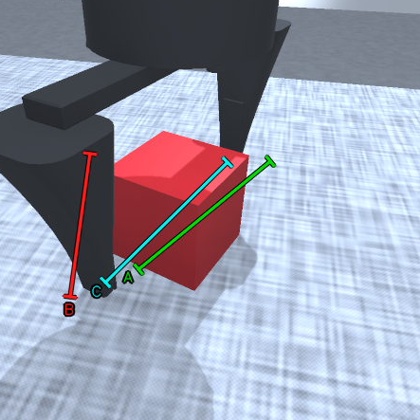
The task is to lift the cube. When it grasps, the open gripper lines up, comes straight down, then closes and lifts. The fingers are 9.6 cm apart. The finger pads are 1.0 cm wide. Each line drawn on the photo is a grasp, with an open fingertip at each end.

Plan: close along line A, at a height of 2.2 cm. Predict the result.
It's held firmly, and lifts cleanly.
